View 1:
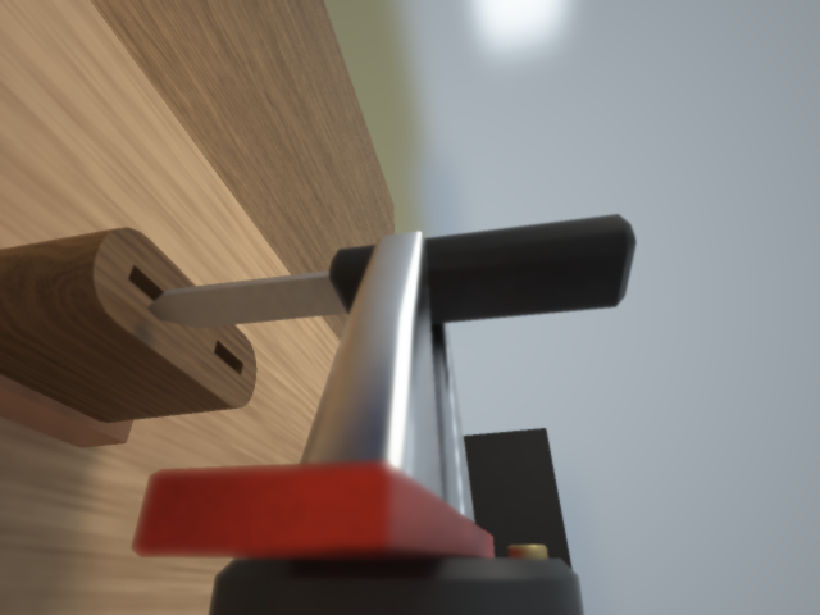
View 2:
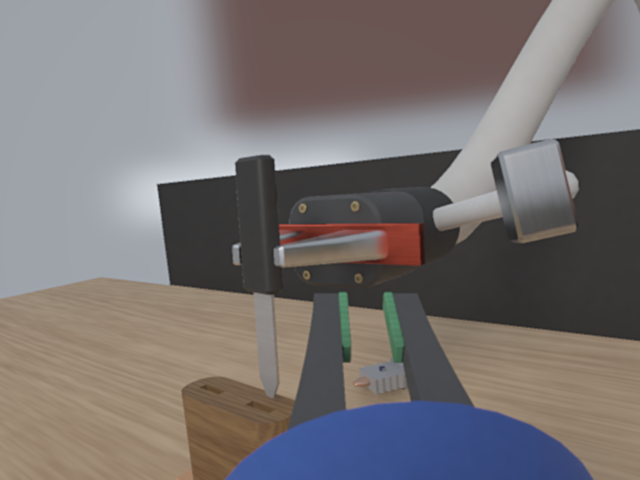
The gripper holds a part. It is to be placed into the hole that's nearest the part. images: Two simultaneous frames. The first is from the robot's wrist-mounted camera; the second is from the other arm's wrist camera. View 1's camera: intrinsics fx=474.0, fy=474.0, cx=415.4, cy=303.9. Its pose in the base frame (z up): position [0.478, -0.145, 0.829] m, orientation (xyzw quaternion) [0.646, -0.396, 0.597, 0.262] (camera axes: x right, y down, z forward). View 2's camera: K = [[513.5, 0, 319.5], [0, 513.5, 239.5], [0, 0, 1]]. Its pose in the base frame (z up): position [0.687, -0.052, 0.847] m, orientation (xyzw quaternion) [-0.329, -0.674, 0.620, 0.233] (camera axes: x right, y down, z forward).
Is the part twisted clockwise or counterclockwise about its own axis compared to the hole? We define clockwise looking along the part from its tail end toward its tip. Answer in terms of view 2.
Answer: Clockwise
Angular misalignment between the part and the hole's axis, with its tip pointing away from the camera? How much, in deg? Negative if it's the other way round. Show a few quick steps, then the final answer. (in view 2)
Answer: Tip at (270, 396)
50 mm back along its center line: (263, 289)
If it were straight, that would be at (258, 290)
The difference has a component of 0.6 px away from the camera
At about 0.46 px/mm, that's 0.6 / 0.46 = 1.3 mm
Its tail end leans asin(1.3 / 50) = 1° that way, so its tip points towards the camera
So: -1
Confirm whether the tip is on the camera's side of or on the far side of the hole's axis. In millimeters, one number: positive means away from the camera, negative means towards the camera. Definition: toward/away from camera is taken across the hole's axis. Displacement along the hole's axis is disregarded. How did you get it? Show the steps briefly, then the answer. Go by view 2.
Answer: View 2: tip at (270, 396), hole at (260, 407)
View 1: tip at (153, 312), hole at (153, 291)
Let g be the gap along the axis, d the offset away from view 2's camera, and s the offset to the right in view 2
s ≈ 5.0 mm
In view 2 it looks 3.6 mm out along the axis: 0.91 g + 0.41 d = 3.6
In view 1 it looks 5.2 mm across the axis (down is positive): 0.98 d + 0.18 s = 5.2
Solving: g = 2.0 mm, d = 4.4 mm
So: +4.4
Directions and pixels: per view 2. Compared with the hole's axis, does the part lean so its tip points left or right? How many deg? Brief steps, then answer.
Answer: Tip at (270, 396)
50 mm back along its center line: (263, 289)
If it were straight, that would be at (258, 290)
The difference has a component of 4.6 px right
At about 2.25 px/mm, that's 4.6 / 2.25 = 2.0 mm
Its tail end leans asin(2.0 / 50) = 2° that way, so its tip points left
So: Left, 2 deg
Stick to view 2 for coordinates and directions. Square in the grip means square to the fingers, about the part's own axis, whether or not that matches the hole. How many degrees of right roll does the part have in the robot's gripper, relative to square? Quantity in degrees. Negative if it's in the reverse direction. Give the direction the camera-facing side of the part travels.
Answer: -10
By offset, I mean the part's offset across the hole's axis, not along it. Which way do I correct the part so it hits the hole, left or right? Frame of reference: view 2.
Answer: left
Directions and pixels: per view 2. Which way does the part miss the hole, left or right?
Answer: right
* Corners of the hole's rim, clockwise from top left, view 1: (134, 264), (175, 301), (170, 316), (128, 279)
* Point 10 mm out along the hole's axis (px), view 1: (189, 285)
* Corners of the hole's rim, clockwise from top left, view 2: (245, 404), (252, 400), (276, 409), (268, 413)
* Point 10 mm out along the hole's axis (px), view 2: (258, 385)
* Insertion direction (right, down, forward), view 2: [0.09, 0.99, 0.12]
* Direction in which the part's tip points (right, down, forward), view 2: [0.06, 0.99, 0.09]
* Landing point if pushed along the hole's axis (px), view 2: (271, 401)
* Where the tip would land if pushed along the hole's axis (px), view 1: (146, 314)
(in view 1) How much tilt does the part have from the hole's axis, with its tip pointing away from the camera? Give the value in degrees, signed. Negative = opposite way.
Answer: +2
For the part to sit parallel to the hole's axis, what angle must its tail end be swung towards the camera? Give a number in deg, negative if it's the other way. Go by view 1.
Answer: -2
